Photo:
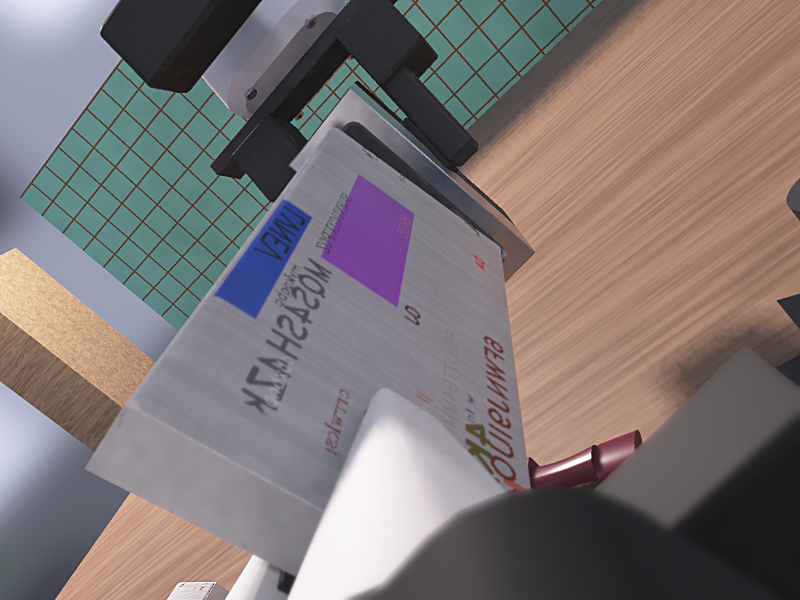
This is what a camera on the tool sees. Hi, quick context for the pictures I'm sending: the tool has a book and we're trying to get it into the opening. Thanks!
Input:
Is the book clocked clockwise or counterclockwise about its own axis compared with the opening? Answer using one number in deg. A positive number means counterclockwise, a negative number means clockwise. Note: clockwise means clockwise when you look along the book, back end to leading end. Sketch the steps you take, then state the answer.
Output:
Across its leading end, its midline runs from (320, 145) to (486, 263)
Matched to the opening, that would run from (325, 138) to (481, 269)
So it's rolled about 5° counterclockwise
=> 5
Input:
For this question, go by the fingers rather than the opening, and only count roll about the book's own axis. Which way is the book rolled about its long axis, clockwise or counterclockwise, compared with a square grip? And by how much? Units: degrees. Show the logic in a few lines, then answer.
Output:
Across its leading end, its midline runs from (320, 145) to (486, 263)
Square in the fingers, that would run from (320, 145) to (486, 263)
So it's rolled about 0°
=> 0°
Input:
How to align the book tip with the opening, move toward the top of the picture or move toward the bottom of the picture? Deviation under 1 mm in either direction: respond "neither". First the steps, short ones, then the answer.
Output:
Leading end at (407, 206), opening at (416, 210)
Gap along the axis ≈ 6.8 mm
Pushed straight in, it lands at (406, 202)
Its miss has a component of 8.4 px toward the top of the picture
Scale that way ≈ 2.95 px/mm
Offset = 8.4 / 2.95 = 2.8 mm
=> Down
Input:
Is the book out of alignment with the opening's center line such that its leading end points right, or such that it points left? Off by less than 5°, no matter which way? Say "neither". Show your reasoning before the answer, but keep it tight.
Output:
Leading end at (407, 206)
50 mm back along its center line: (391, 280)
If it were straight, that would be at (413, 254)
The difference has a component of 22.8 px left
At about 4.03 px/mm, that's 22.8 / 4.03 = 5.7 mm
Its back end leans asin(5.7 / 50) = 7° that way, so its leading end points right
=> Right
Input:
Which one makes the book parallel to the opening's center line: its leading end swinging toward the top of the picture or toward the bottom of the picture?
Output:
Down
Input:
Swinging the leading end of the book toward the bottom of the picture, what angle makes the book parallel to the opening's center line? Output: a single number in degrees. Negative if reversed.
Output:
8
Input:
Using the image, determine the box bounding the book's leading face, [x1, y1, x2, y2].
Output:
[309, 126, 500, 278]
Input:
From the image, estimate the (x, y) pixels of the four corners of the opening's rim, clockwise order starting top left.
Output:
(352, 121), (506, 254), (472, 289), (319, 163)
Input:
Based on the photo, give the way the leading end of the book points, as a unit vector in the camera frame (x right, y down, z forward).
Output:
[0.09, -0.51, 0.86]
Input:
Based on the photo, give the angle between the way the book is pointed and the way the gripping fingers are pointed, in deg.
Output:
10°
